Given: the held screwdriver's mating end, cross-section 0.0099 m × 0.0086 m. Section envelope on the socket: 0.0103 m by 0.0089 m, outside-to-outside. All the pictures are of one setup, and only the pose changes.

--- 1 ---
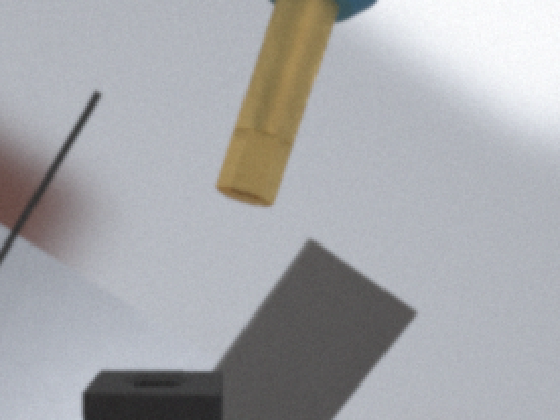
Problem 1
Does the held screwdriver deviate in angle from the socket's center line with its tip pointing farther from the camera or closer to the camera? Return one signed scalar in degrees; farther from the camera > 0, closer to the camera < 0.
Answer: -5

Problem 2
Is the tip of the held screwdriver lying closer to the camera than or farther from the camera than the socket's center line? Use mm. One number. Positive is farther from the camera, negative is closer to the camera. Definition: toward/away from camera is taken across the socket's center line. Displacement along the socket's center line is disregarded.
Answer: -1

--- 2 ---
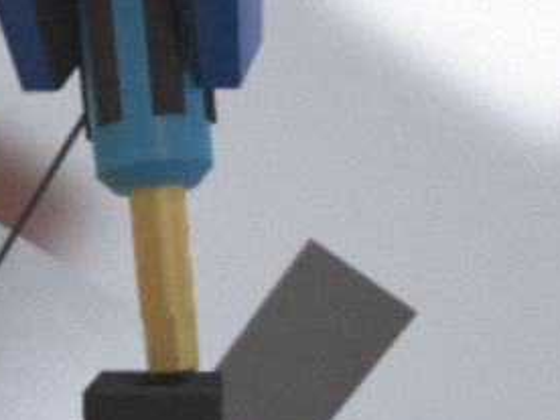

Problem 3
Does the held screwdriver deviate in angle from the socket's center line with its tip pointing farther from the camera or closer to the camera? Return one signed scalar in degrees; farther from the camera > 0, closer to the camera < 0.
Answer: -5

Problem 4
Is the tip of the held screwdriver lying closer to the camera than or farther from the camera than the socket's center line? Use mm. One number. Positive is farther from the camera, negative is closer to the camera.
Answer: +4

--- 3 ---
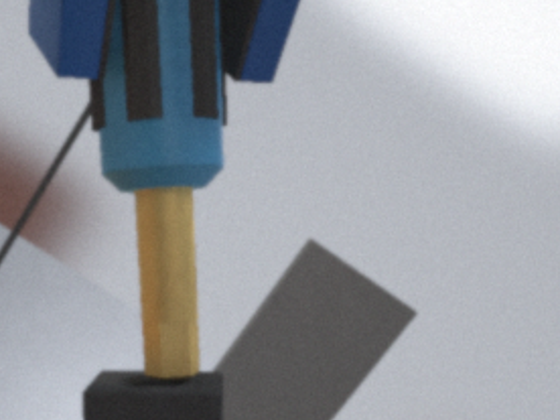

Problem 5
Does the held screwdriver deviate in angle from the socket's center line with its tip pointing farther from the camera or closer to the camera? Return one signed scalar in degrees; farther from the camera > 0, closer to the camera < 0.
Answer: 0

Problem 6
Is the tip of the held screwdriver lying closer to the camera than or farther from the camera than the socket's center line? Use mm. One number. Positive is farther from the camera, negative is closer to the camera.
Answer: +3

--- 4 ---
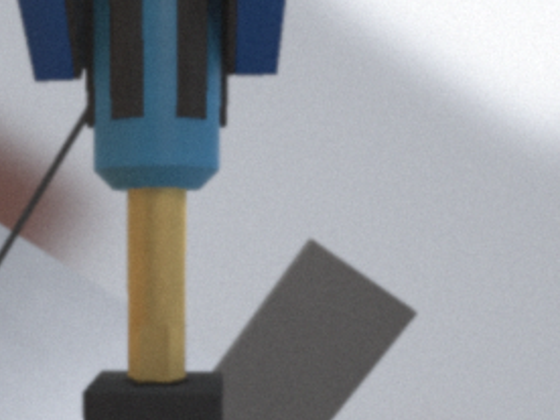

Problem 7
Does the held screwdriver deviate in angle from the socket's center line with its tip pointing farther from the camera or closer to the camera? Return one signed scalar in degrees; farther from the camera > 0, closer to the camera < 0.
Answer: 0

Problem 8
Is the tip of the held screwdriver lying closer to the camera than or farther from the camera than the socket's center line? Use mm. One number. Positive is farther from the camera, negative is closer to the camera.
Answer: 0

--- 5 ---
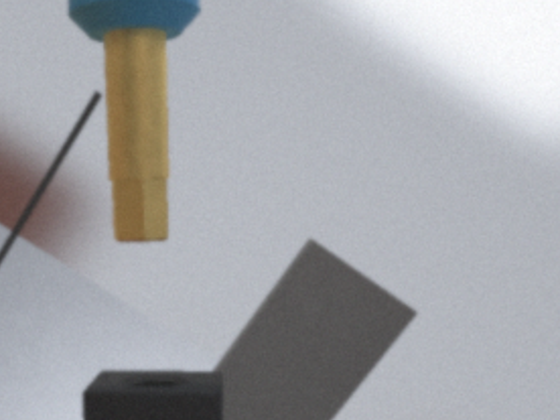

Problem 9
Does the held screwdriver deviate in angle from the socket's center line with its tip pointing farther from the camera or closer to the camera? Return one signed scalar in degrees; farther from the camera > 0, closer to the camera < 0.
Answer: +2

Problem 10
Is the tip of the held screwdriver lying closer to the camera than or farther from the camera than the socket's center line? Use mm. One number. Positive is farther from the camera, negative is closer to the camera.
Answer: -1

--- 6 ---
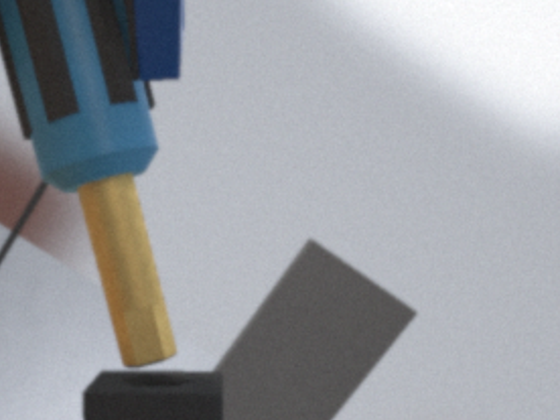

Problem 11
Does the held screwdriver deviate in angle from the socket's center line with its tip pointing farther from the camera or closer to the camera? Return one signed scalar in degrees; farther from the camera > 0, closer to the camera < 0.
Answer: -2

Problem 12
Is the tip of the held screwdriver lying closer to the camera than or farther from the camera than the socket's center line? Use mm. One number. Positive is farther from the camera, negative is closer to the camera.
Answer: +3

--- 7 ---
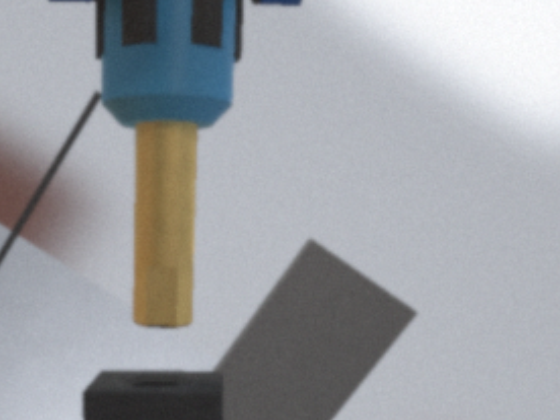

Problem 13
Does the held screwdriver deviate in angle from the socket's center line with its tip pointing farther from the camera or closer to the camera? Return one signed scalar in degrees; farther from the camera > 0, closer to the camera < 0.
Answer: 0

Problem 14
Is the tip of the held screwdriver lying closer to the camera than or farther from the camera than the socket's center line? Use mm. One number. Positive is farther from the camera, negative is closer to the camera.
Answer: -3

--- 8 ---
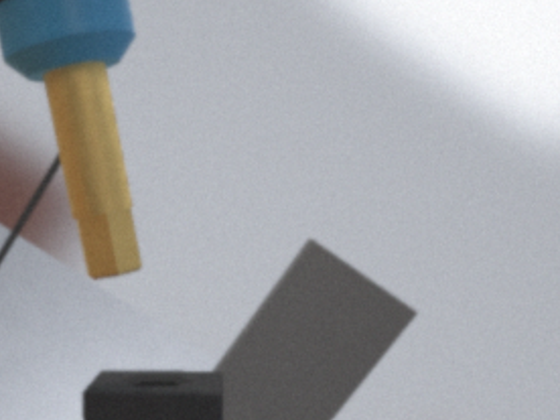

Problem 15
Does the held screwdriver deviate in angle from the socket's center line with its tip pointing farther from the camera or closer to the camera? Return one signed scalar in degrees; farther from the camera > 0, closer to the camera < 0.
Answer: +3

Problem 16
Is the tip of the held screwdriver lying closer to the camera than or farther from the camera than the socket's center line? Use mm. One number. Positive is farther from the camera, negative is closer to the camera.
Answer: -3
